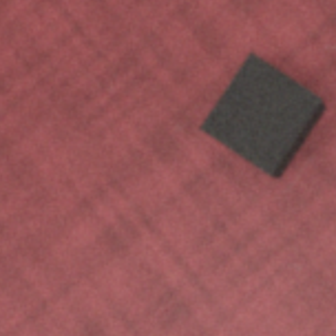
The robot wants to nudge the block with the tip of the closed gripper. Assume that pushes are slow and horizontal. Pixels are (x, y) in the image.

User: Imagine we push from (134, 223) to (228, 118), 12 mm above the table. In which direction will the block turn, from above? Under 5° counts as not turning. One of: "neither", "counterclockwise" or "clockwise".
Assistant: clockwise
